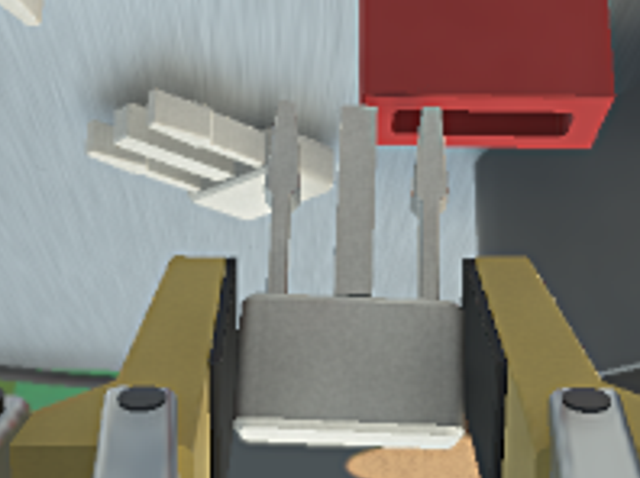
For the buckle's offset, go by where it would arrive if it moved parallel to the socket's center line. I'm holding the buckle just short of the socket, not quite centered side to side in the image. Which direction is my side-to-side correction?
Rightward.

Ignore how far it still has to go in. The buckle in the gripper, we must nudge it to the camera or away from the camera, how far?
Away from the camera, 10.6 mm.

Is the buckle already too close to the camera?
Yes
